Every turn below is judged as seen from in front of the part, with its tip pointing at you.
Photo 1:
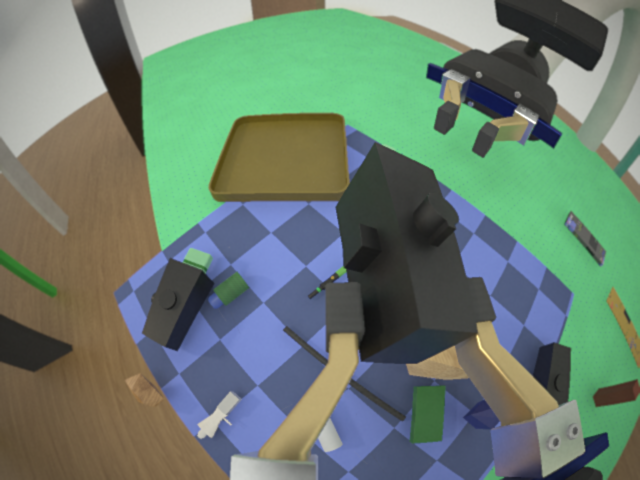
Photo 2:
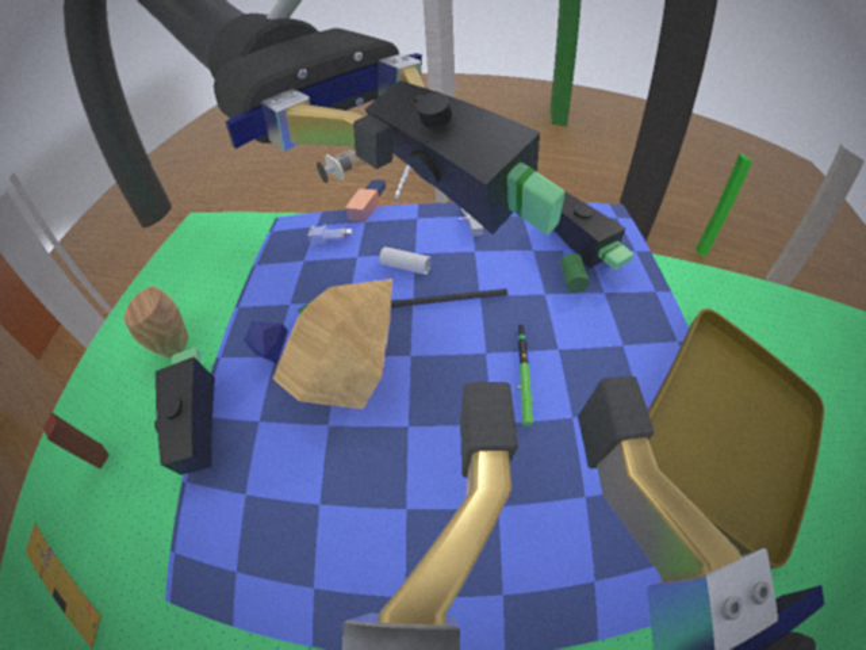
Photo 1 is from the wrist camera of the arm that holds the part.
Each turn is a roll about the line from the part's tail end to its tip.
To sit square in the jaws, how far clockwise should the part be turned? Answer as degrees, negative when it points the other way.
+23
